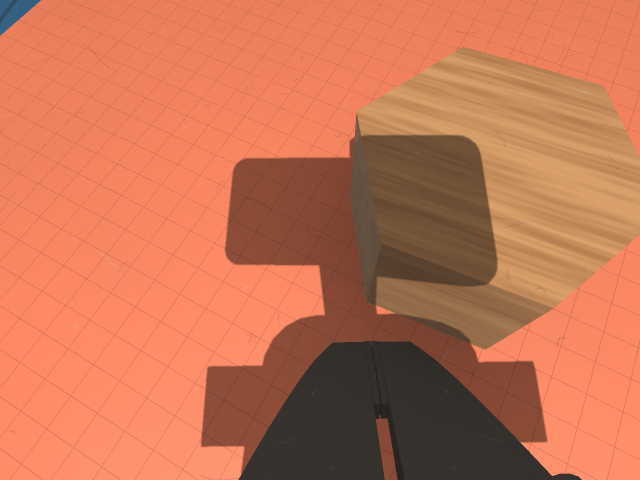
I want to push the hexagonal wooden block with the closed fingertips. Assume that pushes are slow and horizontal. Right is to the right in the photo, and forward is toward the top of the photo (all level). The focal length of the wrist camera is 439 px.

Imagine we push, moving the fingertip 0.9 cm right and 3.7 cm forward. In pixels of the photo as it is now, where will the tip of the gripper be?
(395, 213)

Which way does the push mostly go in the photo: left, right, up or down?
up

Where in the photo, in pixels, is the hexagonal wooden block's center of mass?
(474, 203)

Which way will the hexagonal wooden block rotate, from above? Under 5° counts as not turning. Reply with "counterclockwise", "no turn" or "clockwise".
clockwise

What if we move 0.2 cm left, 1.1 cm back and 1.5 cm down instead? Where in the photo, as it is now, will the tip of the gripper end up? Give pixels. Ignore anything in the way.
(359, 401)
